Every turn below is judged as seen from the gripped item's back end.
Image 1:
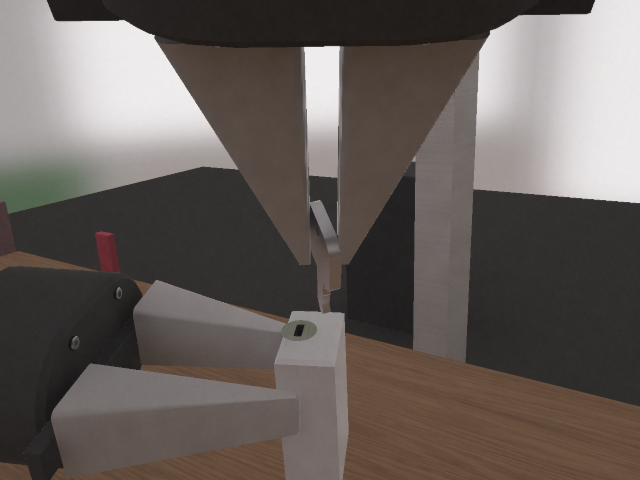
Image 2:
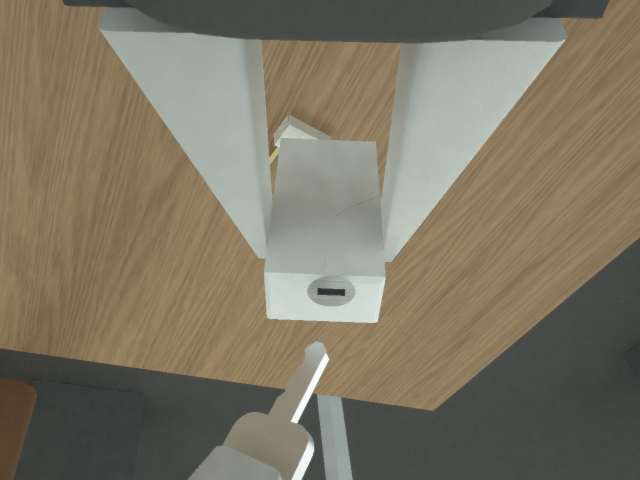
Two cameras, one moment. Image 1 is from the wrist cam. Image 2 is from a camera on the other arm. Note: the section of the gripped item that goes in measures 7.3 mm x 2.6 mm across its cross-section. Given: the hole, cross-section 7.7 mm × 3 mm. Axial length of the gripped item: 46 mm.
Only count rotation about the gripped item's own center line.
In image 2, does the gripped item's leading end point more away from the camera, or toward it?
Away

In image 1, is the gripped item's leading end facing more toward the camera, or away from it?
Away

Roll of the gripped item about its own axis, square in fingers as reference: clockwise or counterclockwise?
Counterclockwise
